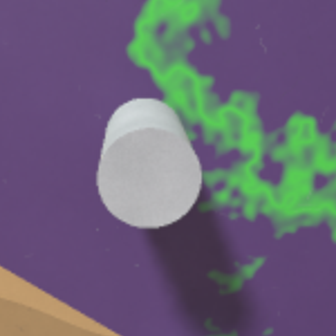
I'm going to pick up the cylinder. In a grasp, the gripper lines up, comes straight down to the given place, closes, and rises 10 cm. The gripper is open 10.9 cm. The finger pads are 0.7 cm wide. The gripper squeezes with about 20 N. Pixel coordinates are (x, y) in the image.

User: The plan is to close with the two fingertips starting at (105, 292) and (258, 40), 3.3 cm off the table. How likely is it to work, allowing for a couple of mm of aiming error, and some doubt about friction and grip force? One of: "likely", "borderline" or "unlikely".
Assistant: borderline
